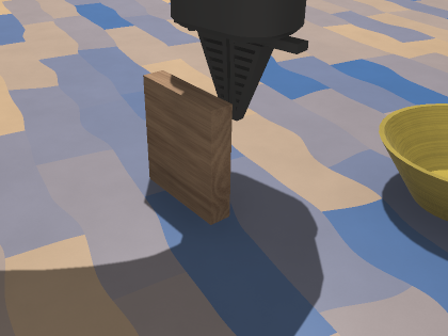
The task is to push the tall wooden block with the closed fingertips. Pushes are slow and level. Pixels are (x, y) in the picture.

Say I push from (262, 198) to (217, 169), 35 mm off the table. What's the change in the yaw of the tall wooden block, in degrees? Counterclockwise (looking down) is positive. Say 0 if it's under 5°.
0
